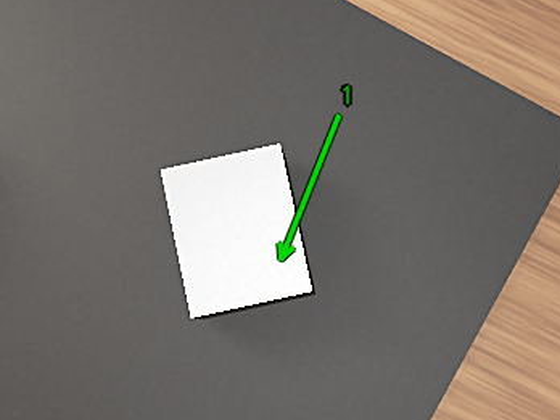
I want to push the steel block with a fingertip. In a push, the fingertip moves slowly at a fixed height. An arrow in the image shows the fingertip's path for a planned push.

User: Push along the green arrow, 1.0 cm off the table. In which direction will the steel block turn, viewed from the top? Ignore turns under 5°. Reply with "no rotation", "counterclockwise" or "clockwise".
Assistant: clockwise
